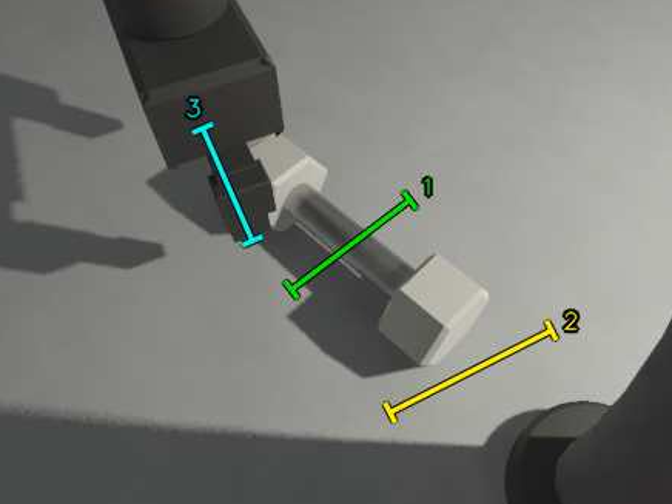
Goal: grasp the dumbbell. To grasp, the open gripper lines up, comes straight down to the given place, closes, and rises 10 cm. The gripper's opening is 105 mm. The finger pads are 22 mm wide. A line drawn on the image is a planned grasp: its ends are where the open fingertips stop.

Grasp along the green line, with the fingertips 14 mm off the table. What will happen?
It's held firmly, and lifts cleanly.
